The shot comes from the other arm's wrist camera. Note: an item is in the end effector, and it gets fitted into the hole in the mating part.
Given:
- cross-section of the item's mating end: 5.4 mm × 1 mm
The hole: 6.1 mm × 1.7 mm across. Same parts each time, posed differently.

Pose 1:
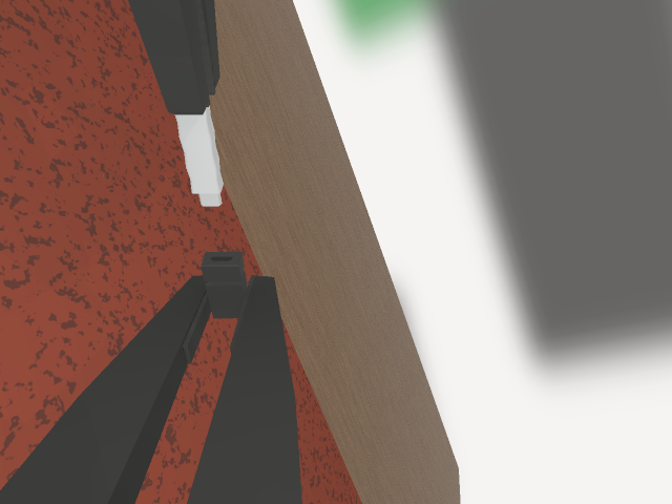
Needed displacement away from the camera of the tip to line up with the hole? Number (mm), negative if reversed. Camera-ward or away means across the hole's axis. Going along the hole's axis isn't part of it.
0
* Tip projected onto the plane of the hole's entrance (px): [221, 258]
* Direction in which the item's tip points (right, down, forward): [-0.03, 0.76, 0.65]

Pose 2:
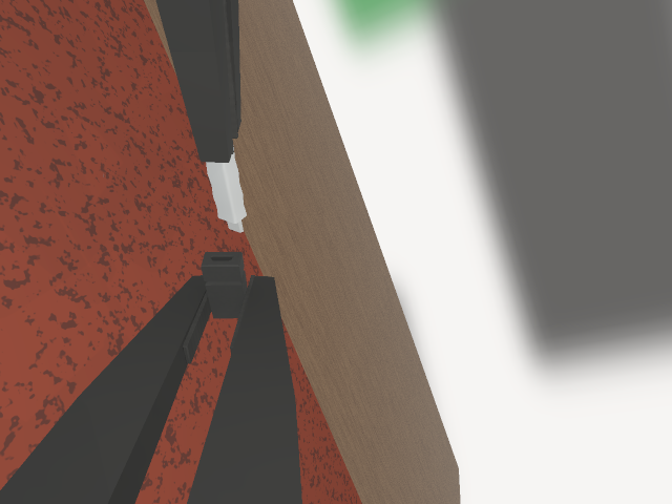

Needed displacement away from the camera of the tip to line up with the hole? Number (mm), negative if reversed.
-8
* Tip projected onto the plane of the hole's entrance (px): [236, 238]
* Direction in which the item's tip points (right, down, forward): [0.02, 0.76, 0.65]

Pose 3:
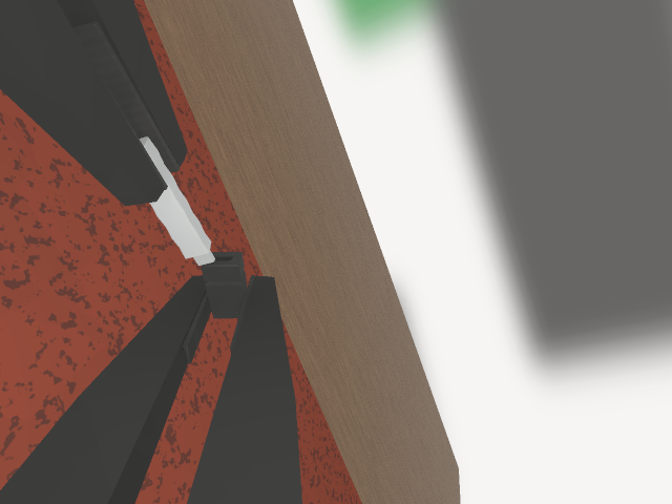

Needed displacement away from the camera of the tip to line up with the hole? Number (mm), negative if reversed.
2
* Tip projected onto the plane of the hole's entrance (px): [206, 264]
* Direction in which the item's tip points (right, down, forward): [0.23, 0.71, 0.66]

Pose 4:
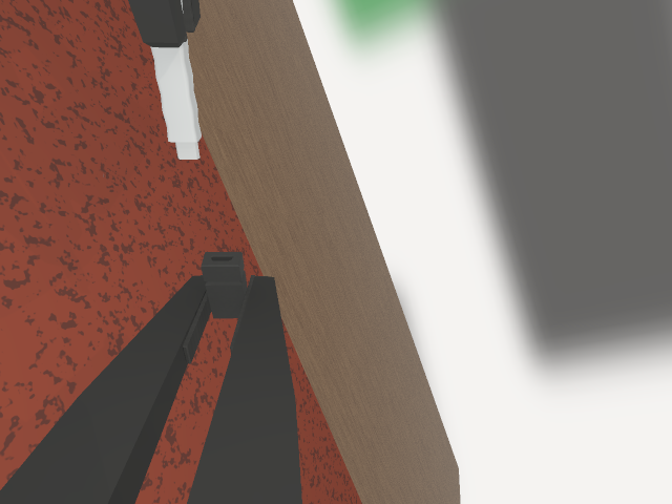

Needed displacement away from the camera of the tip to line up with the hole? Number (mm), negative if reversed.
-6
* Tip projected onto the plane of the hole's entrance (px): [208, 247]
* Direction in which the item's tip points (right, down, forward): [-0.03, 0.84, 0.54]

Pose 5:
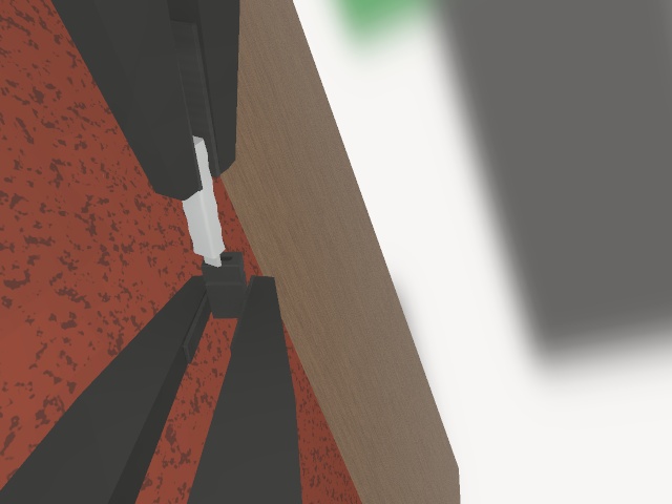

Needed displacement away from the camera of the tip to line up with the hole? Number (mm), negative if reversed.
2
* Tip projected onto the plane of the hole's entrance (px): [212, 264]
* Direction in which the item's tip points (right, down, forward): [-0.03, 0.76, 0.65]

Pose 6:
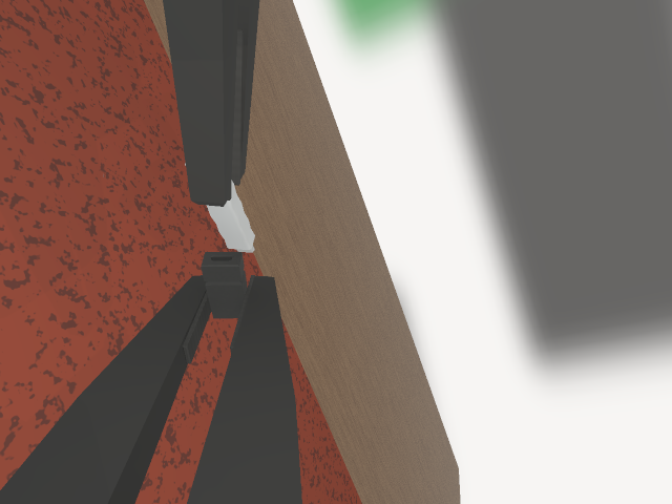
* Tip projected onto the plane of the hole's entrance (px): [246, 254]
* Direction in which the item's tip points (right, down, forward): [0.06, 0.52, 0.85]

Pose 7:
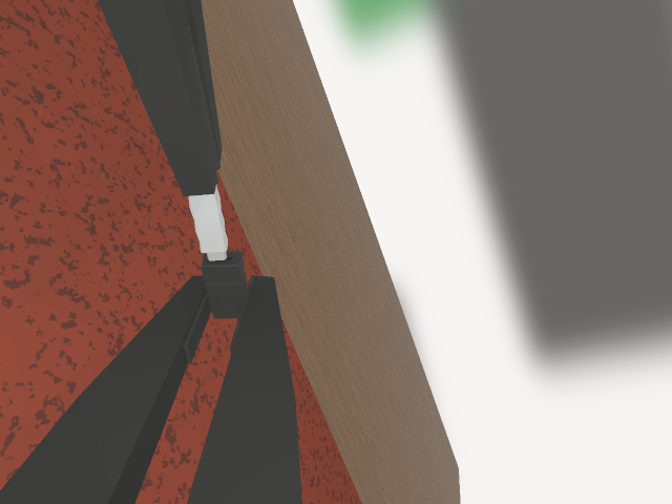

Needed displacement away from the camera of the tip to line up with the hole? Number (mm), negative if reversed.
0
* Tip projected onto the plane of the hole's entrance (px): [217, 259]
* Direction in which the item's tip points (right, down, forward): [-0.03, 0.74, 0.67]

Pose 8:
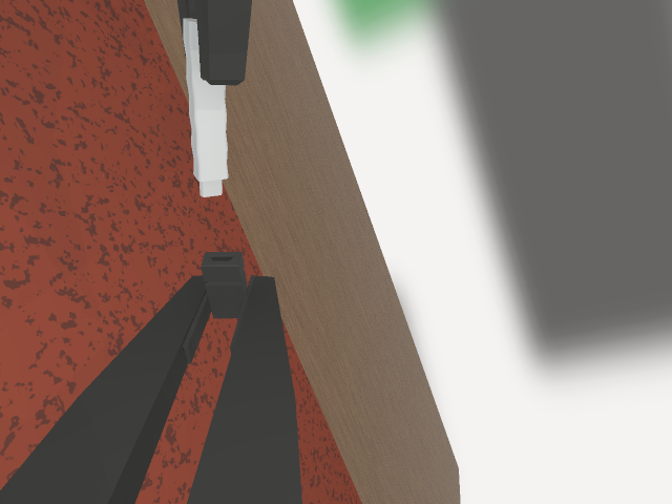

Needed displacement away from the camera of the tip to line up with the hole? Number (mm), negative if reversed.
5
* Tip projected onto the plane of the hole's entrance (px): [226, 268]
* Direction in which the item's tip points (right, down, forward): [-0.11, 0.83, 0.54]
